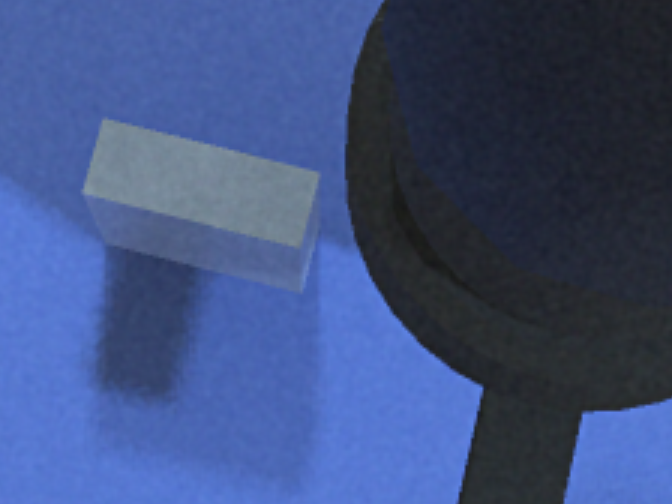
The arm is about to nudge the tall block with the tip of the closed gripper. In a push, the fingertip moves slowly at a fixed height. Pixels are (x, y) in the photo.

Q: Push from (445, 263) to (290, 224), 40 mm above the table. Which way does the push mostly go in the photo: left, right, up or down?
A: left

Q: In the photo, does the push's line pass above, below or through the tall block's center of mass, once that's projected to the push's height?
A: Through it

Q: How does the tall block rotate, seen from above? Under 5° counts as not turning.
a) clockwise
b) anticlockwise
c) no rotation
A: c
